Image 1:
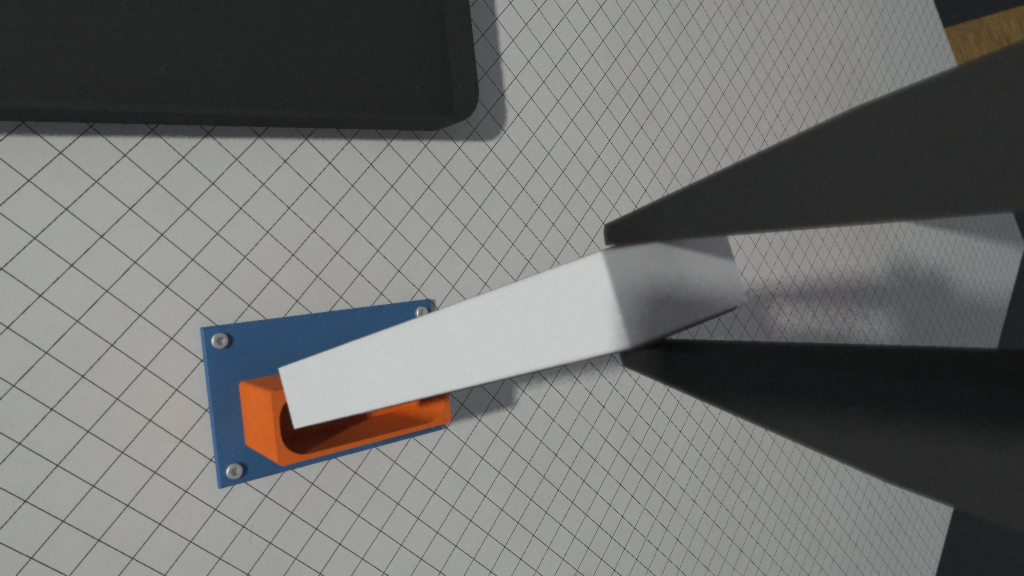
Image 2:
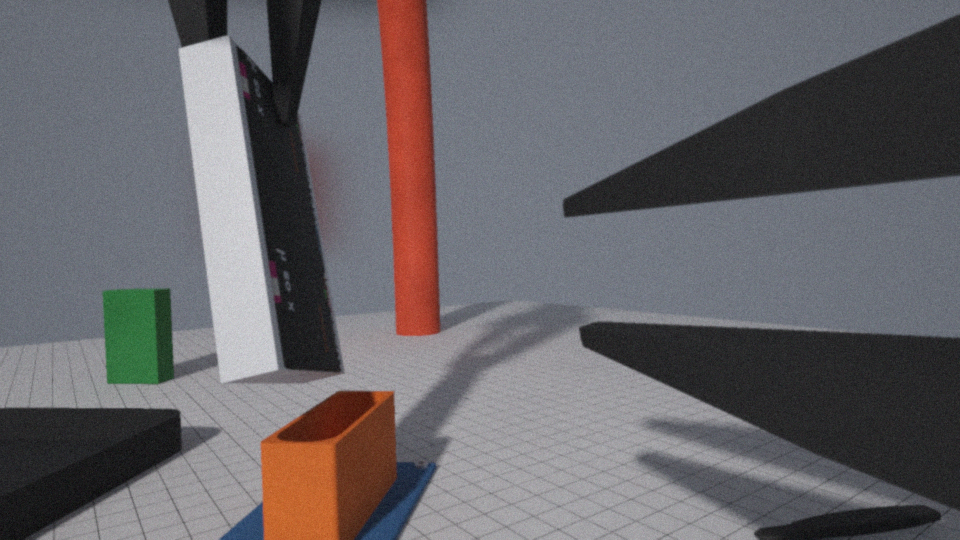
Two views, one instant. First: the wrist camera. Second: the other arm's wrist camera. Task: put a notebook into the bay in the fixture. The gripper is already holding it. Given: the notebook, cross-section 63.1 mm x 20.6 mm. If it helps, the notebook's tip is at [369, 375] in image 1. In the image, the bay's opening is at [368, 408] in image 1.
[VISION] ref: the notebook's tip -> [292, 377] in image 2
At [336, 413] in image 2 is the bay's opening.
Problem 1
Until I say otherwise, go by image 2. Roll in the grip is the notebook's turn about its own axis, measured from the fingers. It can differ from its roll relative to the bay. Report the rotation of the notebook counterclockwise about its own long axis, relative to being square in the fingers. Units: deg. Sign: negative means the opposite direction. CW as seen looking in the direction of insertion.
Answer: -3

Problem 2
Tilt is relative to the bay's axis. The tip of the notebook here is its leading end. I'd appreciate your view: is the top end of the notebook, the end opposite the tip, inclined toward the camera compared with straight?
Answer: No

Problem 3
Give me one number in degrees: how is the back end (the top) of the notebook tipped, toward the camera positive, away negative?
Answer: -17°

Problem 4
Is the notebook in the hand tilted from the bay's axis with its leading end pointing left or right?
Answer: Right

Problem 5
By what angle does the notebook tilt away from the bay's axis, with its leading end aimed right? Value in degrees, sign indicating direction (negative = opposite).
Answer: +7

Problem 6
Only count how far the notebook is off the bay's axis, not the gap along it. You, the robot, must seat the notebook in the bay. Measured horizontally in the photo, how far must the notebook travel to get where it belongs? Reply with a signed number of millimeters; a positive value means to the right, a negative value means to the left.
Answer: +15.1 mm

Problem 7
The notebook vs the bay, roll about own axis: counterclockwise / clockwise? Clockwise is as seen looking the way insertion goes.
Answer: Counterclockwise

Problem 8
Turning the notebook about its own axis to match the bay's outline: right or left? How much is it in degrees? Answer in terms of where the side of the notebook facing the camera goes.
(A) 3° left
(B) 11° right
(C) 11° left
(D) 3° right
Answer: A

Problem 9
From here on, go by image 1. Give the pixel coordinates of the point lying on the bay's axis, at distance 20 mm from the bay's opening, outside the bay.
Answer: [395, 416]

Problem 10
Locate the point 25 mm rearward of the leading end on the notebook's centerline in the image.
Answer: [417, 360]

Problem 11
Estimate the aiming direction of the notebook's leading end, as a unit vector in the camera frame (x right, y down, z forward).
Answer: [-0.73, 0.26, 0.63]

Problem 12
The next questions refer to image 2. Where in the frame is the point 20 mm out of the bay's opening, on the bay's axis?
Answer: [335, 359]

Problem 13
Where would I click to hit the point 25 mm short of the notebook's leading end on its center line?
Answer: [282, 310]

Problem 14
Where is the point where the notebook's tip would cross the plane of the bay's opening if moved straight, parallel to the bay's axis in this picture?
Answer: [293, 416]

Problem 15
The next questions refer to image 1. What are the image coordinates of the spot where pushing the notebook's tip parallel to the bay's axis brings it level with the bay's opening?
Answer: [351, 371]

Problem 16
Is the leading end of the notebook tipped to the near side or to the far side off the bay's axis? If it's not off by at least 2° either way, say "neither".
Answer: Near side

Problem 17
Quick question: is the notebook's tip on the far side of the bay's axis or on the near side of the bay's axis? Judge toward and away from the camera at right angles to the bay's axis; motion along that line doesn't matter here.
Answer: Near side

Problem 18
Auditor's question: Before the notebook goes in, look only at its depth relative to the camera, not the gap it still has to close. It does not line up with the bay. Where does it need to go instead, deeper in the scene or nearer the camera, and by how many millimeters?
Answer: Deeper in the scene, 10.4 mm
